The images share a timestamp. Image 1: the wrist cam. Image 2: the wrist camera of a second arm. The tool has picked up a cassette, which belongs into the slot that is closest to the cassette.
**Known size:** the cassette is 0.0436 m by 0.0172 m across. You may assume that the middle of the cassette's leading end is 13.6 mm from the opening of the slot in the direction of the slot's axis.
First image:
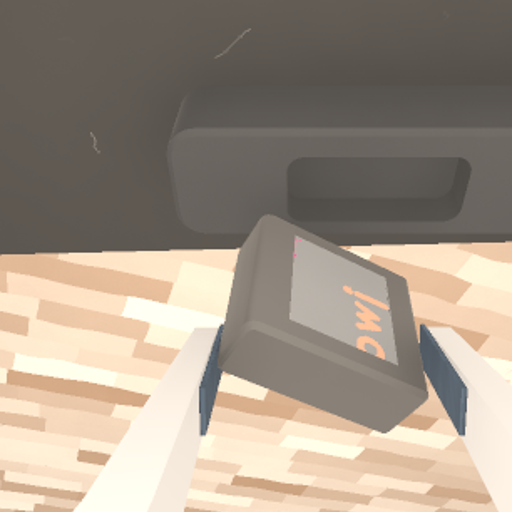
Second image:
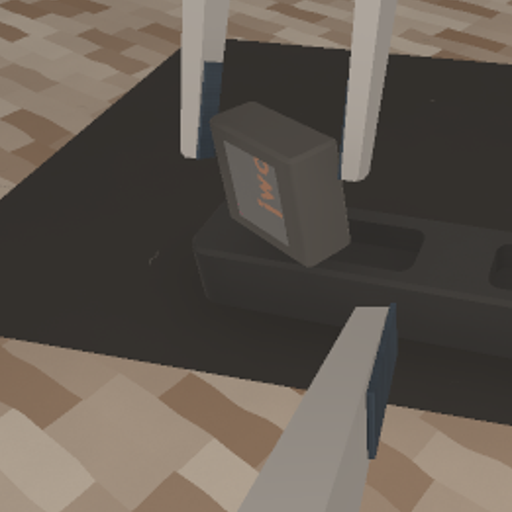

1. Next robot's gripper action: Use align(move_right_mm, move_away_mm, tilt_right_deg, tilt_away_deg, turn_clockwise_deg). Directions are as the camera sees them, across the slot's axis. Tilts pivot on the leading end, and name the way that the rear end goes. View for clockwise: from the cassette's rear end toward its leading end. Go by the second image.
align(19.5, 6.2, 1, -5, -29)
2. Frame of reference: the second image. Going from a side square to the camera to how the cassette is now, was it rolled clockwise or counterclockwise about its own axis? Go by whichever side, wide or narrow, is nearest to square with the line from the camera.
Counterclockwise
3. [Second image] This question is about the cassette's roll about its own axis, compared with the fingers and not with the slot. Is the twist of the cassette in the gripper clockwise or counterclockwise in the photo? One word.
clockwise
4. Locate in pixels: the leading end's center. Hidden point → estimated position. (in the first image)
[323, 266]
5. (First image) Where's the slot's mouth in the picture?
[376, 191]
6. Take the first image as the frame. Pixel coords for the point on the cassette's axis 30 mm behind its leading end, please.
[323, 356]
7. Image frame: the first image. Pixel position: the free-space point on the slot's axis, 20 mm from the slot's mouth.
[387, 241]
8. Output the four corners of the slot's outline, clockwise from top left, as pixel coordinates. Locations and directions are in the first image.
[286, 157], [475, 157], [458, 221], [286, 221]
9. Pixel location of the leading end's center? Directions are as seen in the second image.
[289, 231]
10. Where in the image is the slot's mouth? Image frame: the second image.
[351, 240]
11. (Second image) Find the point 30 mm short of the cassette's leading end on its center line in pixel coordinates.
[274, 149]
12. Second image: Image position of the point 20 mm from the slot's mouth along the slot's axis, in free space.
[346, 194]
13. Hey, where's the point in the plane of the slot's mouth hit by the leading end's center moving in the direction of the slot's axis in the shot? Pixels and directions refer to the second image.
[294, 262]
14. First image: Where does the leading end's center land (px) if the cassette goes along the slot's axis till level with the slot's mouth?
[321, 231]
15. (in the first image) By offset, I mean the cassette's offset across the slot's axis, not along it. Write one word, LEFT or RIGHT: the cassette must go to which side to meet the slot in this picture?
RIGHT
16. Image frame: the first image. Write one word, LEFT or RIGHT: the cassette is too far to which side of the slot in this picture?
LEFT
